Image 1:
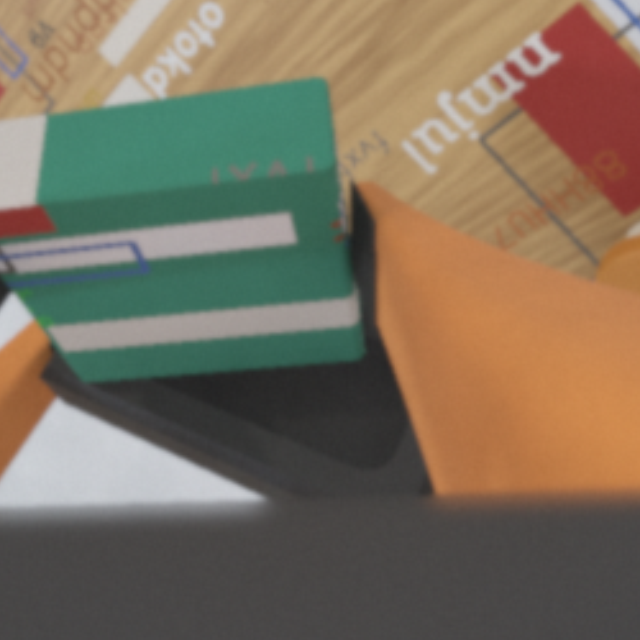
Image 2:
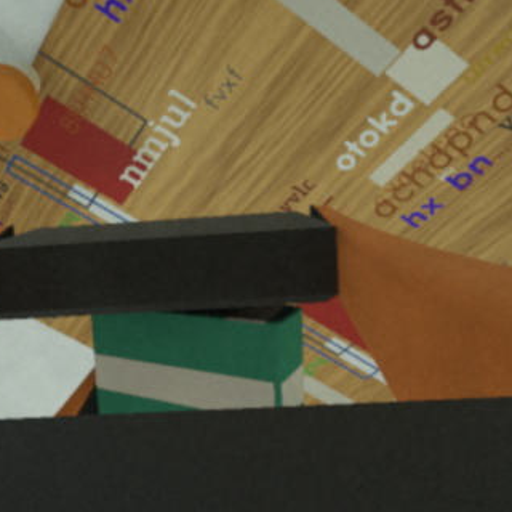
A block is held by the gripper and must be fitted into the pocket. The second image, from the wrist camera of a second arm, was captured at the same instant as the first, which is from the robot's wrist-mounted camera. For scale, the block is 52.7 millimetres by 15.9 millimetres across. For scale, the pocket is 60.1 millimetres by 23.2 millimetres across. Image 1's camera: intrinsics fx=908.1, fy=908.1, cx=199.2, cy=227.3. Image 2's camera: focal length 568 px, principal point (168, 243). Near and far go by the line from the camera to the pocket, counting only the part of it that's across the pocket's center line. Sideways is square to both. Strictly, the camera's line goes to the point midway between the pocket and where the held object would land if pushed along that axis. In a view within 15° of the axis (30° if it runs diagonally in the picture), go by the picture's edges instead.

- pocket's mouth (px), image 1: (255, 357)
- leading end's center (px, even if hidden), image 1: (218, 333)
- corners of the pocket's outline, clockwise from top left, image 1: (150, 257), (435, 360), (384, 480), (92, 354)
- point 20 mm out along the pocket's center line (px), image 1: (232, 307)
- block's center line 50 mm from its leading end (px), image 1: (148, 173)
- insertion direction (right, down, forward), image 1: [0.24, 0.53, 0.81]
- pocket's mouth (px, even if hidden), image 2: (159, 295)
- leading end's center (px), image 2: (190, 304)
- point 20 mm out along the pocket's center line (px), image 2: (164, 373)
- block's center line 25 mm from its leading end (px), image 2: (195, 400)
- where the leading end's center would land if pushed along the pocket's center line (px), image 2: (189, 292)
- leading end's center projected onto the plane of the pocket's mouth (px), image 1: (221, 340)

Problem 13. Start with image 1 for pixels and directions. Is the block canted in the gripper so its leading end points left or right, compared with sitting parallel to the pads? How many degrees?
right, 8°

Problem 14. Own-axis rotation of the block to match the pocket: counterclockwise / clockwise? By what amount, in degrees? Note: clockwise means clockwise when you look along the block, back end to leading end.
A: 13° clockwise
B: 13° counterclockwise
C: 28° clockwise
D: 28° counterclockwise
C

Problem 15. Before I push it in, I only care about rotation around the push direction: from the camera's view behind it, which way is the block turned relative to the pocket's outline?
Counterclockwise

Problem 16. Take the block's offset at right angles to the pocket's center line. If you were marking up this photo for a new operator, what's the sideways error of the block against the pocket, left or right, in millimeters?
Left, 4.2 mm

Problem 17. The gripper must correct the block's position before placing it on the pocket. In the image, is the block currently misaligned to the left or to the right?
To the left

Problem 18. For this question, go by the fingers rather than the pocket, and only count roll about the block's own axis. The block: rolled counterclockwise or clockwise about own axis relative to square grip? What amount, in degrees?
clockwise, 1°

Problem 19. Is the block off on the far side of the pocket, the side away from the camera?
Yes

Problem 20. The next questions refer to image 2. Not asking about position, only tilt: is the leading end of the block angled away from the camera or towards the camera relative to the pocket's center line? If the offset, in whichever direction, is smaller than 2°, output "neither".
neither

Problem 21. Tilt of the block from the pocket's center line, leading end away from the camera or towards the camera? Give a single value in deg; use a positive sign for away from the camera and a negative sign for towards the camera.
-1
